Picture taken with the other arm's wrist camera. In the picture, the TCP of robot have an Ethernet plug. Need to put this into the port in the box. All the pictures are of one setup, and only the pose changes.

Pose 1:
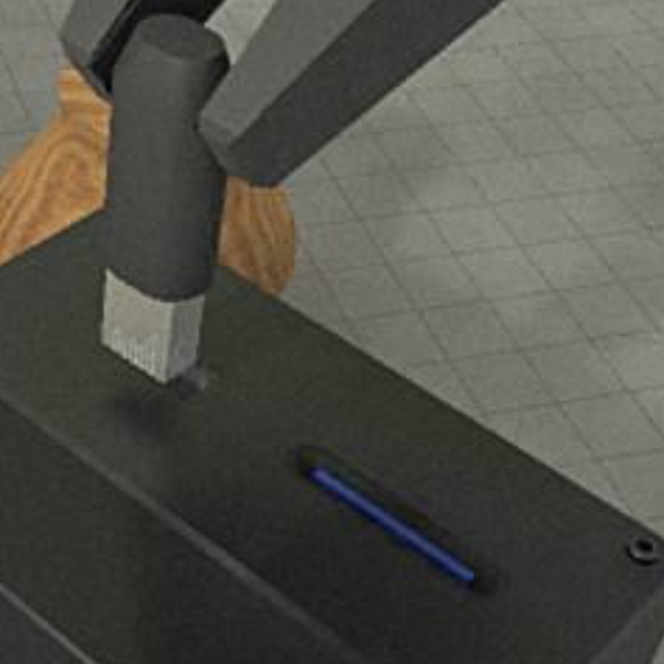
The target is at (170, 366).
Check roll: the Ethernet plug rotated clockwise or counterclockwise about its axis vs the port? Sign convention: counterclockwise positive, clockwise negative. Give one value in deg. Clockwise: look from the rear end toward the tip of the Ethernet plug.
+0.7
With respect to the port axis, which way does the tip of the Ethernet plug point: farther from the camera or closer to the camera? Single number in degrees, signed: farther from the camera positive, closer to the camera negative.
0.0
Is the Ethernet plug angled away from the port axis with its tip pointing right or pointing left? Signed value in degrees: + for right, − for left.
0.0
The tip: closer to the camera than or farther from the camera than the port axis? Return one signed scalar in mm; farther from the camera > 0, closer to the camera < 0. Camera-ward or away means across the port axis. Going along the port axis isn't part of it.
-4.3
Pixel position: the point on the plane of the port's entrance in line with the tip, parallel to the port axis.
(145, 384)

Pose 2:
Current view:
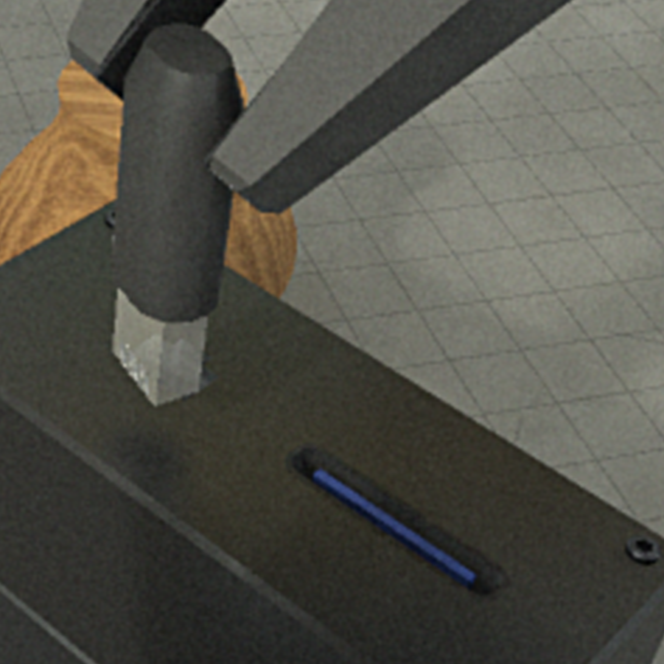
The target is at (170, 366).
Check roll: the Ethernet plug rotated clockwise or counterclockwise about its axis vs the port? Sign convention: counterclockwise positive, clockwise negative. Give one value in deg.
-18.0
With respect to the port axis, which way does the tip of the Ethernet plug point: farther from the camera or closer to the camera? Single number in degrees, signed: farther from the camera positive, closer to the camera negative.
0.0
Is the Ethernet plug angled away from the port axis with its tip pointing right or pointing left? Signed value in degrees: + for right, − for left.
0.0
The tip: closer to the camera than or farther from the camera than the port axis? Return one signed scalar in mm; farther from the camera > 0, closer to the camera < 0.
-10.7
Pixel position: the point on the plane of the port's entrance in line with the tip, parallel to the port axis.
(150, 417)

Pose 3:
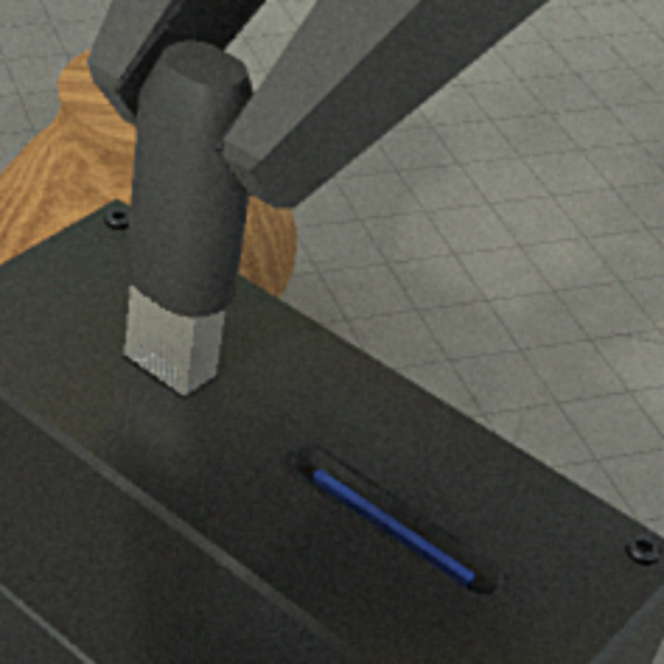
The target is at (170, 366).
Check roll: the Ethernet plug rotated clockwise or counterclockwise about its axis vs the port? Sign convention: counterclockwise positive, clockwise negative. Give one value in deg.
0.0
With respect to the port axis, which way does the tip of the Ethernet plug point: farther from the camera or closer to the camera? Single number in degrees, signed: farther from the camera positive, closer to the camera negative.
0.0
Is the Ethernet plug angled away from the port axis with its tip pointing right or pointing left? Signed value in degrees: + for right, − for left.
0.0
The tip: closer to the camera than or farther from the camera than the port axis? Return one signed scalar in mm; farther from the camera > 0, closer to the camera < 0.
0.0
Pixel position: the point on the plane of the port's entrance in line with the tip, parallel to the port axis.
(170, 366)

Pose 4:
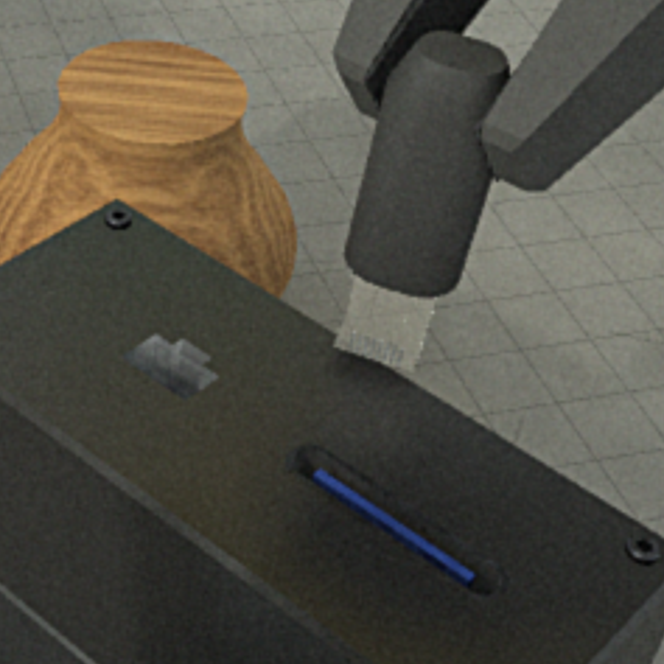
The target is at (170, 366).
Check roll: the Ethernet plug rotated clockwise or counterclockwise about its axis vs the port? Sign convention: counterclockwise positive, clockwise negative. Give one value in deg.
+23.6
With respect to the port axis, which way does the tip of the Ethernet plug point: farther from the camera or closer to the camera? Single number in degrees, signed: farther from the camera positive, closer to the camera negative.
+1.6
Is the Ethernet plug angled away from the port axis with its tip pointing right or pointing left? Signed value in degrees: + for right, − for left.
-2.3
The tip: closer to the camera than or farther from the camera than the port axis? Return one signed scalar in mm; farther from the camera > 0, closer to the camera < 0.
+9.5
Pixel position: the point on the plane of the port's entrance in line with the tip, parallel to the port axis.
(375, 357)

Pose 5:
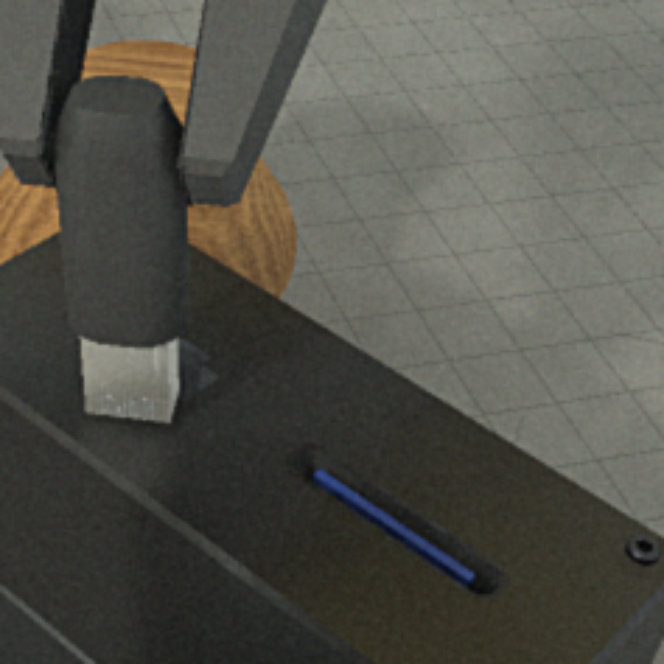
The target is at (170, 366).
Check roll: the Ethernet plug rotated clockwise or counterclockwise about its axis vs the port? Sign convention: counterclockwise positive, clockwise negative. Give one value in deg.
+31.7
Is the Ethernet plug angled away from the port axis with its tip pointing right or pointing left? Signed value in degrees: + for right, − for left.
+6.0
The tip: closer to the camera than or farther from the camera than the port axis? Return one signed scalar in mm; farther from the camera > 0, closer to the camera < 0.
-8.9
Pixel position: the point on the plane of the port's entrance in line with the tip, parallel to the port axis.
(132, 406)
